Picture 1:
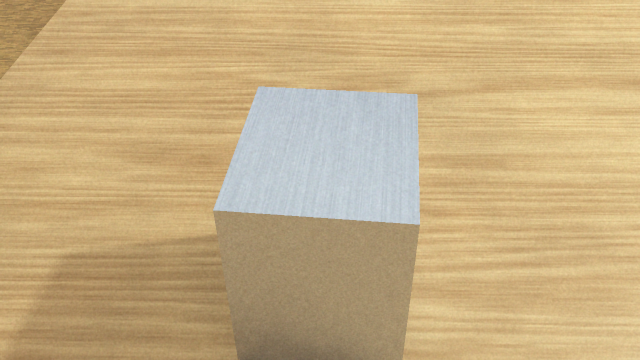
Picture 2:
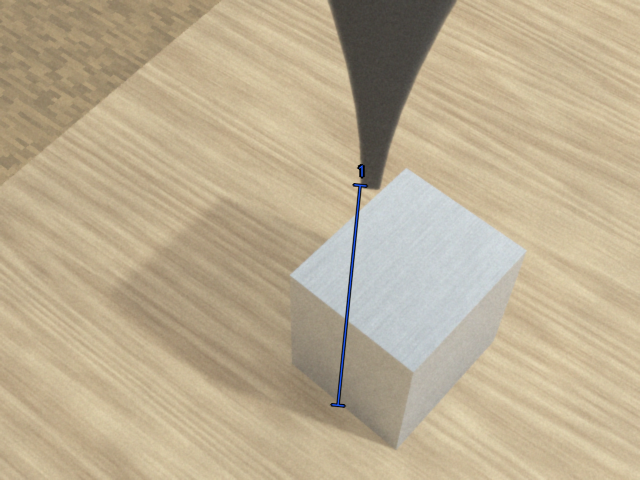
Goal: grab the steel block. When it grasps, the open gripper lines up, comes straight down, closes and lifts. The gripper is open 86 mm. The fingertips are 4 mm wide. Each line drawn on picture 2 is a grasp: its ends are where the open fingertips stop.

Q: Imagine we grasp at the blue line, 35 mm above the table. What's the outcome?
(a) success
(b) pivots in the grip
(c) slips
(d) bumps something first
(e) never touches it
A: c
